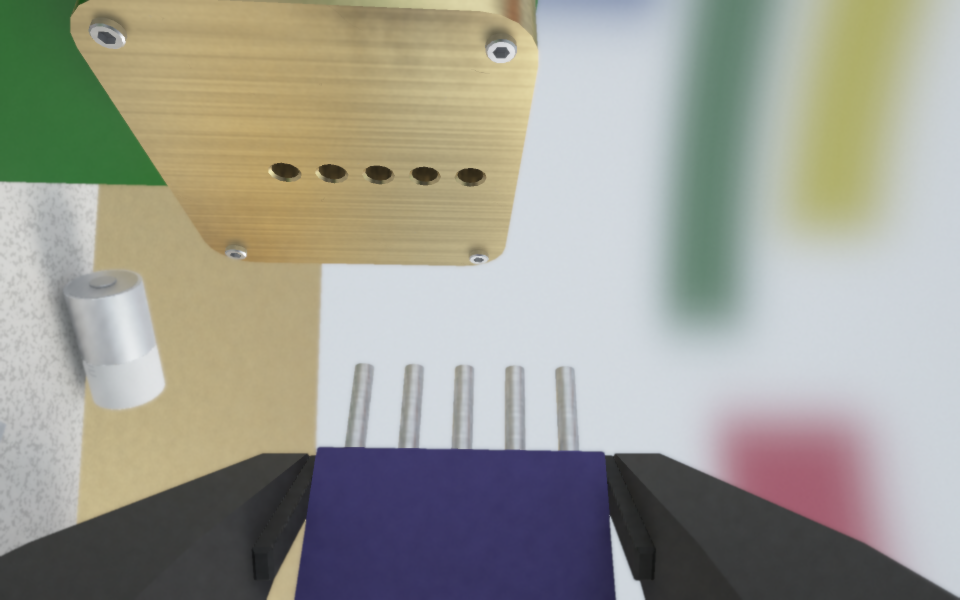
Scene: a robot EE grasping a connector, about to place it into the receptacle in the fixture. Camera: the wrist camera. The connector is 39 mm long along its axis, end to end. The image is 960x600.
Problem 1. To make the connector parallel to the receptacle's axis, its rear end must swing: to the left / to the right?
right
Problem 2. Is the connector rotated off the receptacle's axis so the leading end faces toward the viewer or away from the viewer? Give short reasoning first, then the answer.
If it were straight, the connector would be seen about 71° from end-on
It's seen about 65° from end-on
Its rear end leans 71 - 65 = 6° toward the viewer, so its leading end points away from the viewer
So: away
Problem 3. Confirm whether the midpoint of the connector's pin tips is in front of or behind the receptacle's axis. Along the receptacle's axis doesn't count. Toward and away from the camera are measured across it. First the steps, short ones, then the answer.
Leading end at x=464, y=368, receptacle at x=378, y=175
Gap along the axis ≈ 33.7 mm
Pushed straight in, it lands at x=465, y=191
Its miss has a component of 11.9 px away from the viewer
Scale that way ≈ 3.25 px/mm
Offset = 11.9 / 3.25 = 3.7 mm
So: behind
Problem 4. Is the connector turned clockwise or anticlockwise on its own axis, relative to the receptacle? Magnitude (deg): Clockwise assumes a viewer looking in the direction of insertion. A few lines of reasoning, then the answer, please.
Across its leading end, its midline runs from x=355, y=366 to x=574, y=370
Matched to the receptacle, that would run from x=354, y=364 to x=573, y=373
So it's rolled about 3° anticlockwise
So: anticlockwise, 3°
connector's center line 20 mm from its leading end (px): x=460, y=494
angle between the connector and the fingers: 48°
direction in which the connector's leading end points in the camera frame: [0.02, -0.86, 0.51]
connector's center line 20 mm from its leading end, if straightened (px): x=464, y=497
